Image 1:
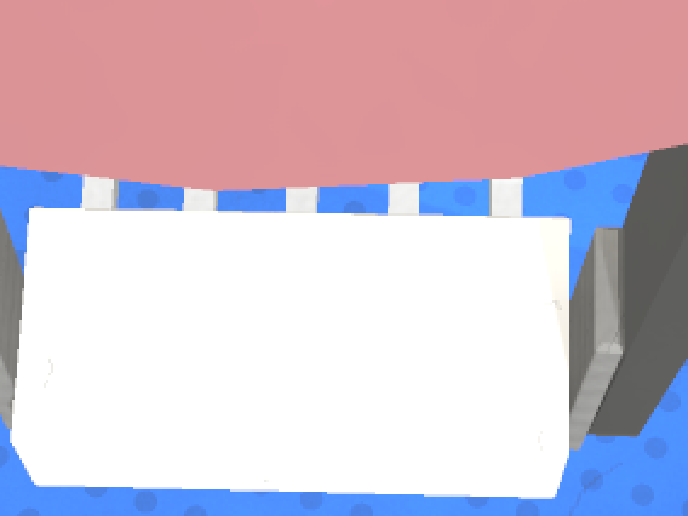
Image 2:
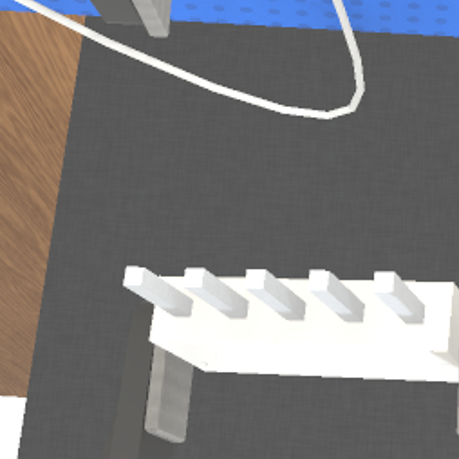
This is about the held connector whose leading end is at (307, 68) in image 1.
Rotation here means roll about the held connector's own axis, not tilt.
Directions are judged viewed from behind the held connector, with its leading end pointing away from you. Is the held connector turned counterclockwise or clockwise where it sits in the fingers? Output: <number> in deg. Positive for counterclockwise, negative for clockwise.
2

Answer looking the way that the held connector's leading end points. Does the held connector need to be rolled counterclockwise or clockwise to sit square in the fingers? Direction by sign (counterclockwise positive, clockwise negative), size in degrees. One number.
-2
